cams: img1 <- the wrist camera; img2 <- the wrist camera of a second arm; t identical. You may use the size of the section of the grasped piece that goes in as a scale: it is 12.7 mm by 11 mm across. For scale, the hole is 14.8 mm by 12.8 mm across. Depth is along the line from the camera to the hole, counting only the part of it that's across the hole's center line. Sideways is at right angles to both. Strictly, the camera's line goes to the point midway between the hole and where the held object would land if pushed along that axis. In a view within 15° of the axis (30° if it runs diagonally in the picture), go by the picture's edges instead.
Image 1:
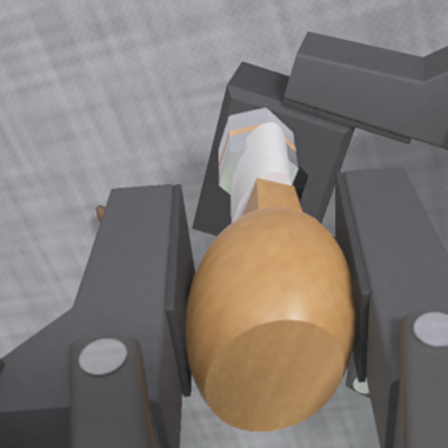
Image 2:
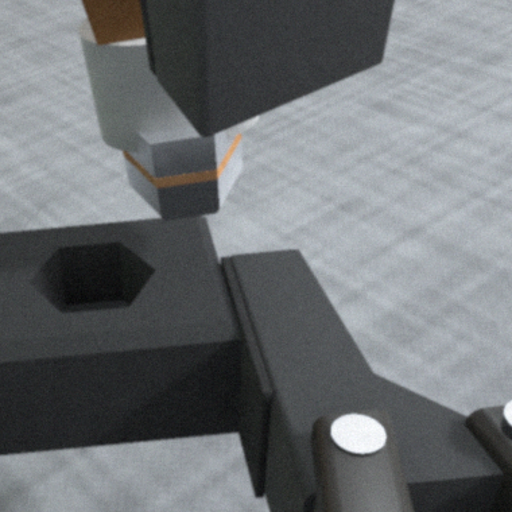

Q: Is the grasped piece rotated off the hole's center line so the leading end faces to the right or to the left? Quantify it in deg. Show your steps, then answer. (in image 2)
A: Leading end at [186, 185]
10 mm back along its center line: [178, 117]
If it were straight, that would be at [186, 102]
The difference has a component of 9.2 px to the left
At about 9.59 px/mm, that's 9.2 / 9.59 = 1.0 mm
Its rear end leans asin(1.0 / 10) = 6° that way, so its leading end points to the right
So: 6 degrees right
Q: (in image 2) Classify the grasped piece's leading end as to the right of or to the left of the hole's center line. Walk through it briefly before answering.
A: Leading end at [186, 185], hole at [92, 275]
Gap along the axis ≈ 8.1 mm
Pushed straight in, it lands at [186, 244]
Its miss has a component of 95.7 px to the right
Scale that way ≈ 8.54 px/mm
Offset = 95.7 / 8.54 = 11.2 mm
So: Right
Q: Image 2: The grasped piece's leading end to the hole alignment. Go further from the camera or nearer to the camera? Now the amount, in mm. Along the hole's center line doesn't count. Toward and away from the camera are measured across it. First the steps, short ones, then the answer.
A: Image 2: leading end at [186, 185], hole at [92, 275]
Image 1: leading end at [255, 136], hole at [270, 182]
Let g be the gap along the axis, d the offset away from image 2's camera, and s the offset to the right in image 2
s ≈ 11.2 mm
In image 2 it looks 9.2 mm out along the axis: 0.81 g + 0.59 d - 0.04 s = 9.2
In image 1 it looks -5.1 mm across the axis (right is positive): -1.0 d + 0.02 s = -5.1
Solving: g = 8.0 mm, d = 5.3 mm
So: 5.3 mm nearer
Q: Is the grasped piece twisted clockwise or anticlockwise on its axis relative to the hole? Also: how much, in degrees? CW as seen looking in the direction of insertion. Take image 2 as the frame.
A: 3 degrees clockwise
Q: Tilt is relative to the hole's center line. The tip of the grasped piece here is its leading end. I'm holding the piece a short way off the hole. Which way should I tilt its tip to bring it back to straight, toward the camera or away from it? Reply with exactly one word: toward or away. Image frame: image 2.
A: toward
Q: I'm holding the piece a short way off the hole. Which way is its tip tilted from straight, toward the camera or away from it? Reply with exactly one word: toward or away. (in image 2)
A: away
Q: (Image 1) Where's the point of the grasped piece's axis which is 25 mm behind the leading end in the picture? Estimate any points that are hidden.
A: [262, 229]
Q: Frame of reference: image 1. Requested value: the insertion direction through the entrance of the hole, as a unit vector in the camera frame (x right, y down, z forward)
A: [0.14, -0.50, 0.86]
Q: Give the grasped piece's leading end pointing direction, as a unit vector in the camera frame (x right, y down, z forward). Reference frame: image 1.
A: [-0.07, -0.65, 0.76]
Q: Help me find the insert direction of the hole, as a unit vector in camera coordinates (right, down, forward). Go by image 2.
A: [0.06, 0.76, 0.64]
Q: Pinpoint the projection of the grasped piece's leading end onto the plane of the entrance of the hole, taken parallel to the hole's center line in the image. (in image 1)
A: [263, 119]
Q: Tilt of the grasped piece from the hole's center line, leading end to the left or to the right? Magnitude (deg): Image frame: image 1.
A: 15 degrees left
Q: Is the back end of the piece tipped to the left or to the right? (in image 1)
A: right
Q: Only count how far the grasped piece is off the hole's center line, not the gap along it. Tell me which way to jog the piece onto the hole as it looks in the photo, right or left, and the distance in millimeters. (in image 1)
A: Right, 5.6 millimeters
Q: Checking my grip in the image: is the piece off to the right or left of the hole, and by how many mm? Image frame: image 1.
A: Left, 5.6 mm
